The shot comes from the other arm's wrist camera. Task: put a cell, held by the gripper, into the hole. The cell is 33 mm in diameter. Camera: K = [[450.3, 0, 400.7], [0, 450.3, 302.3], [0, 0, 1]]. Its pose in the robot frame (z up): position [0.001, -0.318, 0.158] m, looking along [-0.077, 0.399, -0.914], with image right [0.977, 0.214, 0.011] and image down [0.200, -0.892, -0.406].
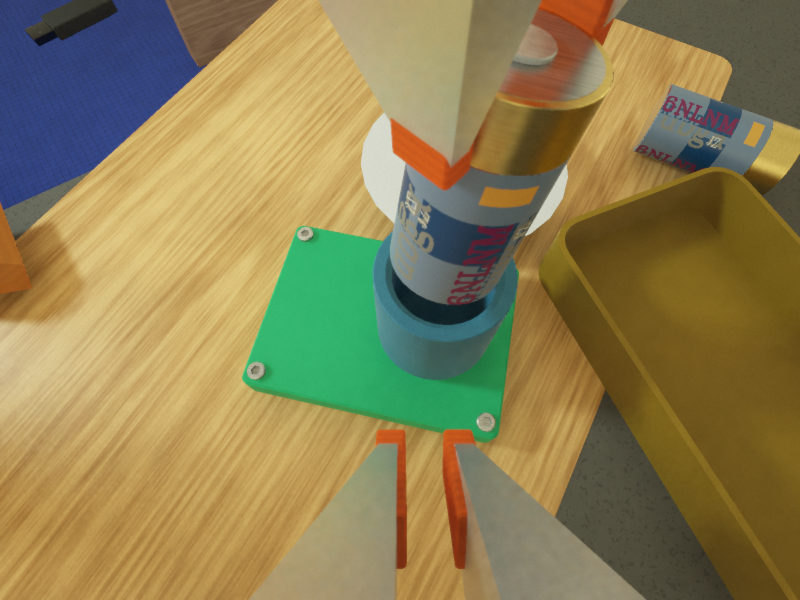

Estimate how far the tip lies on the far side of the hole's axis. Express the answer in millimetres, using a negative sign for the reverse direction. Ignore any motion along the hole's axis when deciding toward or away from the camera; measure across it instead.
-1.1
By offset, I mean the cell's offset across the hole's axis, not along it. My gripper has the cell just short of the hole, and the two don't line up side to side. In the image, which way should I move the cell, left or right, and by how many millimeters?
Right, 0.7 mm
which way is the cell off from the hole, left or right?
left
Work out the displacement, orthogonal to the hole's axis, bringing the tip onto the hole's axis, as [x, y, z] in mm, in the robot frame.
[0.7, 1.1, 0.0]
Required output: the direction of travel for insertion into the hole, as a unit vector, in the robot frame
[0.00, 0.00, -1.00]
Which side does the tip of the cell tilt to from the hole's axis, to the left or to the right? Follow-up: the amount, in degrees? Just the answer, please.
Left, 5 degrees
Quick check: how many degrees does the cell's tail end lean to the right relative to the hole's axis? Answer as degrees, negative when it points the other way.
5
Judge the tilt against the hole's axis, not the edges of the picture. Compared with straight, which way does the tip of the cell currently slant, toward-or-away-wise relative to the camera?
Toward the camera
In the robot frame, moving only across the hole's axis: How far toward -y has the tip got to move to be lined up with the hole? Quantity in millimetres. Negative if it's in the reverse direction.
-1.1
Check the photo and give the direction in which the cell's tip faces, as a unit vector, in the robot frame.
[-0.09, -0.14, -0.98]
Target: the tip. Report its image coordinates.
(446, 256)
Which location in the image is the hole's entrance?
(445, 272)
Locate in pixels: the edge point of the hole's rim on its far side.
(454, 228)
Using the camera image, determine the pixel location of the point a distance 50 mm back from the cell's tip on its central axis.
(502, 102)
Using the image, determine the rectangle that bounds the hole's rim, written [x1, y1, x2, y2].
[391, 227, 498, 322]
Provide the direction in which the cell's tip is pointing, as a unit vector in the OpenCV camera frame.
[-0.13, 0.51, 0.85]
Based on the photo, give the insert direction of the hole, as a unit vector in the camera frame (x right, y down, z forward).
[-0.01, 0.41, 0.91]
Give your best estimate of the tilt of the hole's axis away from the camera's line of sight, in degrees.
28 degrees
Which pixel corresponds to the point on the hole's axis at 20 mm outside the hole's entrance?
(452, 238)
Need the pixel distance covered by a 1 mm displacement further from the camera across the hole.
2.8
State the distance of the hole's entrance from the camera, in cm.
14.2 cm
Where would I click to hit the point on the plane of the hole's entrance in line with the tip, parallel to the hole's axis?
(442, 275)
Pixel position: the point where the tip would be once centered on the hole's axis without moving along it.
(449, 253)
